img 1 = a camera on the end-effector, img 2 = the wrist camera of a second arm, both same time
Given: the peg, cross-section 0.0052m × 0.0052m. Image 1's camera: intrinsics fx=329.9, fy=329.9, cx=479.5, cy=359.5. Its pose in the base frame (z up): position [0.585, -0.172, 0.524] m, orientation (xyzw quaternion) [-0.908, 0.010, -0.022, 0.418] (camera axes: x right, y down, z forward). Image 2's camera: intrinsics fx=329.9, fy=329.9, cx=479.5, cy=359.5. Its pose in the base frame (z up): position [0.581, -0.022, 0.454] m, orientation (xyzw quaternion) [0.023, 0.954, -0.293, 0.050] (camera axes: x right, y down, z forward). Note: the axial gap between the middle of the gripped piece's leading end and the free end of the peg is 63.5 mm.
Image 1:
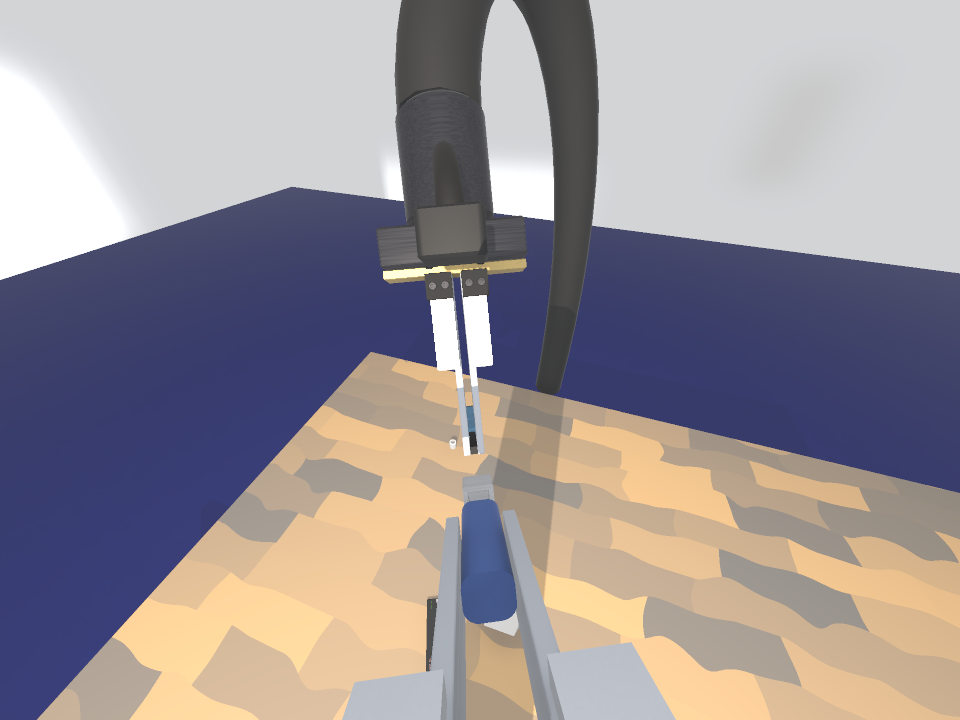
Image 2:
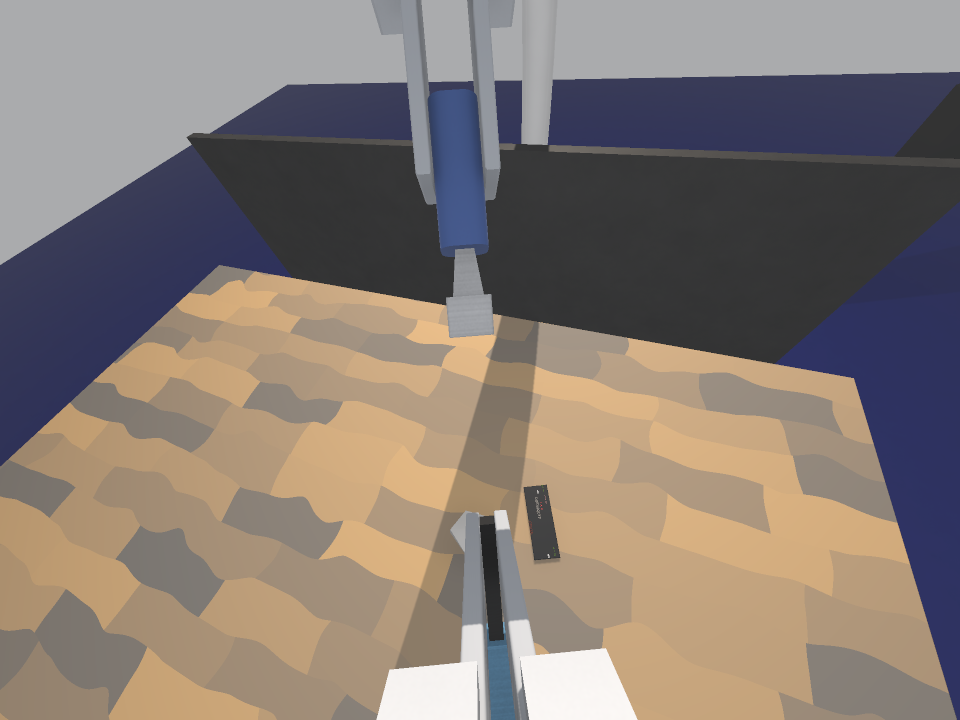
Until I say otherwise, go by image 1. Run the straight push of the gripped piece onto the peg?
Yes. It's lined up and straight, so push it straight on.

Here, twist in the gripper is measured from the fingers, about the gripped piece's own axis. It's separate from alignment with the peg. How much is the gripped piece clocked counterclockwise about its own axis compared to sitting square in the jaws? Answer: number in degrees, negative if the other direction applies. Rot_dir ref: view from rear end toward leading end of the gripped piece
0.0
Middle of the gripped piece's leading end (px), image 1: (478, 489)
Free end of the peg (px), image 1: (474, 450)
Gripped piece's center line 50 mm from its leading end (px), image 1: (484, 550)
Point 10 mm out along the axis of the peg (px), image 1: (474, 455)
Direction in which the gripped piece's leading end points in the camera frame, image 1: [-0.05, -0.03, 1.00]
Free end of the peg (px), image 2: (486, 520)
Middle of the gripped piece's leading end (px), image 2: (471, 336)
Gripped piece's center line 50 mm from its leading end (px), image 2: (458, 178)
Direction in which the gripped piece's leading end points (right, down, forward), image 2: [0.08, 0.99, 0.08]
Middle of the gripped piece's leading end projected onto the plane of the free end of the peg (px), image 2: (486, 520)
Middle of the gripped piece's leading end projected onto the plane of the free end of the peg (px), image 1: (474, 450)
